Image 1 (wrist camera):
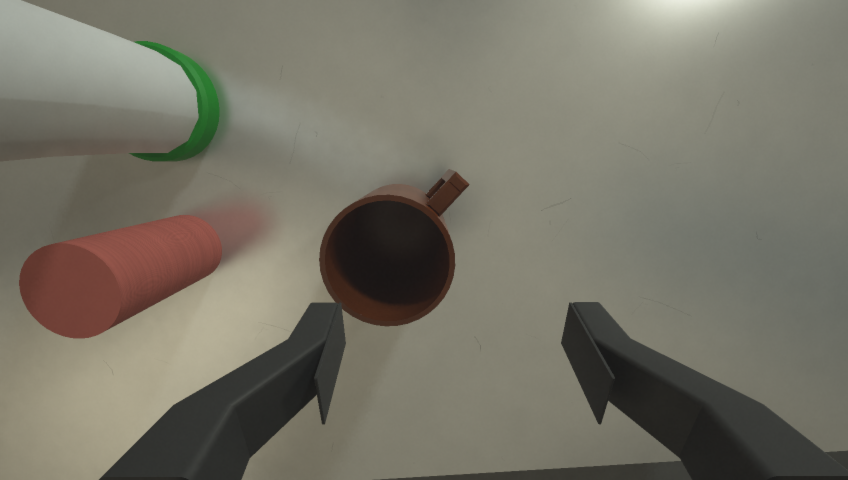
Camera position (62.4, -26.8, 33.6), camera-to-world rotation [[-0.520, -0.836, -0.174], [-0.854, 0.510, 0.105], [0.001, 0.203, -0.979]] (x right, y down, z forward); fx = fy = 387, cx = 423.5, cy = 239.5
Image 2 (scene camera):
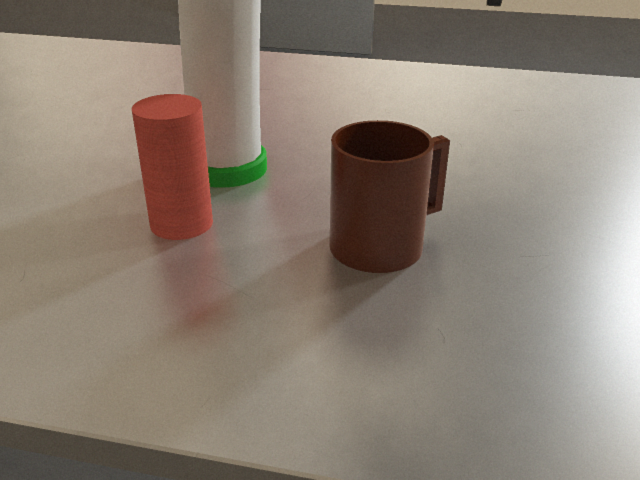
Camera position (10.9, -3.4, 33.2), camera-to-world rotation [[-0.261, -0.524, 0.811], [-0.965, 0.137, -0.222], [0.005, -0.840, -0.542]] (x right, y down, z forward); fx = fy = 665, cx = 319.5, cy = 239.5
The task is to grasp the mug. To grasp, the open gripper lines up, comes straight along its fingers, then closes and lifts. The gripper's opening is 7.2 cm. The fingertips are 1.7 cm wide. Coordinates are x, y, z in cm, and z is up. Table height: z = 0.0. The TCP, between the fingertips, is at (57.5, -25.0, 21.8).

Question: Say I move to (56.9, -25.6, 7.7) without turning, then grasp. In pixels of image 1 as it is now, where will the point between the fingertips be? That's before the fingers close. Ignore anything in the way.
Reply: (450, 239)

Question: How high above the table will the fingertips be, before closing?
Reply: 7.7 cm

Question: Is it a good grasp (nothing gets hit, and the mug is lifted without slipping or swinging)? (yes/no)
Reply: yes

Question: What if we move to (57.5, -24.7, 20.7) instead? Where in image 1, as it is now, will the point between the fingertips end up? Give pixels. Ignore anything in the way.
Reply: (446, 313)
